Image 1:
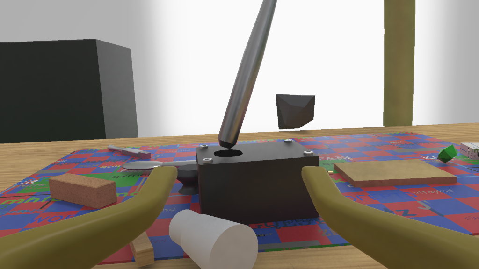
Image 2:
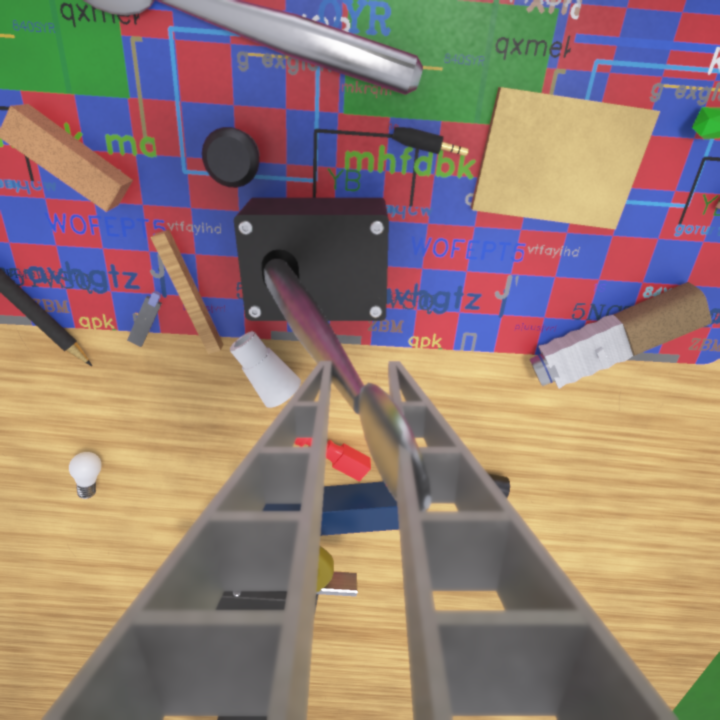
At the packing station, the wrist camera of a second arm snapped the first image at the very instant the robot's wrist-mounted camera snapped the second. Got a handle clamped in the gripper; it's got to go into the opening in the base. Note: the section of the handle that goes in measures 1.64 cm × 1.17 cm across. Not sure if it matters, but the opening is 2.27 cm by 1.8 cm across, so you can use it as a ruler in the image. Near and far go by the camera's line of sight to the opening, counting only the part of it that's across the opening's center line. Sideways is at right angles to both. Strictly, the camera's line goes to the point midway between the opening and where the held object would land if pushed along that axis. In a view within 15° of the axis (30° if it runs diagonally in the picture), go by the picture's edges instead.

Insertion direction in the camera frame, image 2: [0.00, -0.49, 0.87]
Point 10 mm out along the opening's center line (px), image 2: (277, 279)
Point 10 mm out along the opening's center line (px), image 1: (227, 137)
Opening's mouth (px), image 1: (228, 153)
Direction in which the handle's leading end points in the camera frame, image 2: [-0.34, -0.45, 0.83]
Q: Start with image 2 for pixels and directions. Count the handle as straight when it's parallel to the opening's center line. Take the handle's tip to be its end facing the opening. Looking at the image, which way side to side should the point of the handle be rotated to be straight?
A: Right
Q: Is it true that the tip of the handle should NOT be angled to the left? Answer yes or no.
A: yes
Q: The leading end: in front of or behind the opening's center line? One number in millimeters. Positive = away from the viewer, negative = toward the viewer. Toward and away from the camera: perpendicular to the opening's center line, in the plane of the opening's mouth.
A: -0.3
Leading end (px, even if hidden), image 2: (275, 273)
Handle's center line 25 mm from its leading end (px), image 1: (236, 108)
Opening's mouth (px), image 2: (280, 272)
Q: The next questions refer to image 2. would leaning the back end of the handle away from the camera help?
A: yes
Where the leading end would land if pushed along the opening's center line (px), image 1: (225, 152)
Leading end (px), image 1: (224, 146)
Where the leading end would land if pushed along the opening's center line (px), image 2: (276, 270)
